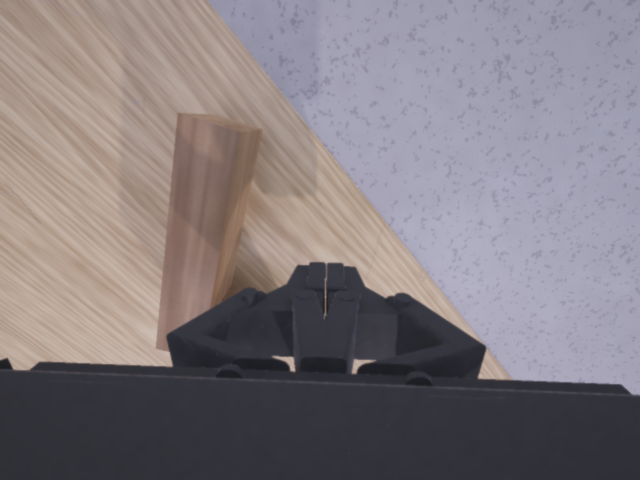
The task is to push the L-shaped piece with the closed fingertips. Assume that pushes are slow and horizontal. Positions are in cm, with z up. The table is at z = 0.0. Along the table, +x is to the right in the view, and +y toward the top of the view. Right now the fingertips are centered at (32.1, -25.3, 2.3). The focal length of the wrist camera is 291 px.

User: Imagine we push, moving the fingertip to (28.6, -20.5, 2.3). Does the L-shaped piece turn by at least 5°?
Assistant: Yes.

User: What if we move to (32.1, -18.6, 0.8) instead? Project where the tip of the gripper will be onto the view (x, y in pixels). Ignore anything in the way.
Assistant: (328, 77)

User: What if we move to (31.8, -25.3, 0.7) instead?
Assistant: (319, 265)
